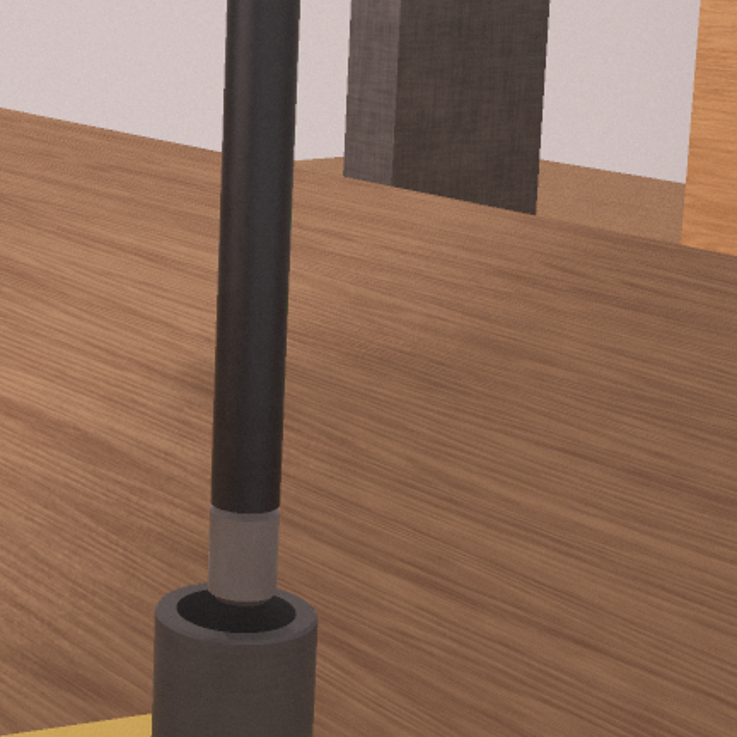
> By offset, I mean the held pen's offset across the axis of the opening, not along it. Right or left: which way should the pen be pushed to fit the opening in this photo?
It should be pushed to the left.
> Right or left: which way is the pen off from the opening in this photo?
It's off to the right.
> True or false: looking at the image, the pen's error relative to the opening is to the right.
True
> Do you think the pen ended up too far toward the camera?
Yes
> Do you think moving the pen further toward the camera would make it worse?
Yes
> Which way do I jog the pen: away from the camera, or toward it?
away
